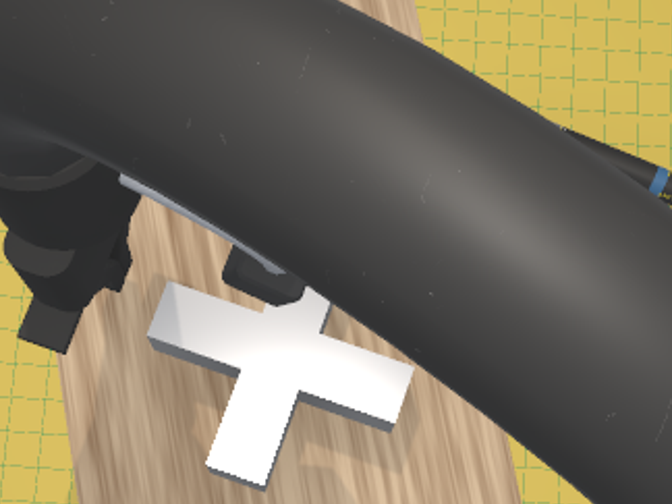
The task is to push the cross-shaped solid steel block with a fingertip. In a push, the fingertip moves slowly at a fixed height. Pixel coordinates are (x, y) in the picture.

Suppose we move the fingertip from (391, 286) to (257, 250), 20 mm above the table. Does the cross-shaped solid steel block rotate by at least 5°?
Yes
